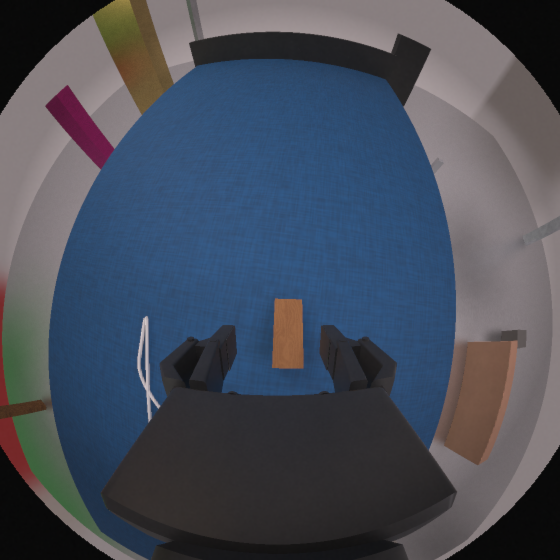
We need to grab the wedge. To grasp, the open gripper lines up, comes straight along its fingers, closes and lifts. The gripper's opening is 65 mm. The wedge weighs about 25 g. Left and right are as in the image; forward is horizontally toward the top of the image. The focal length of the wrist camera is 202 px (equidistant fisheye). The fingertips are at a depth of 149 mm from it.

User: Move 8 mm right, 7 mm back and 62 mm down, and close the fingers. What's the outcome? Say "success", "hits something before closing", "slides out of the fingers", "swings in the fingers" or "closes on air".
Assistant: success
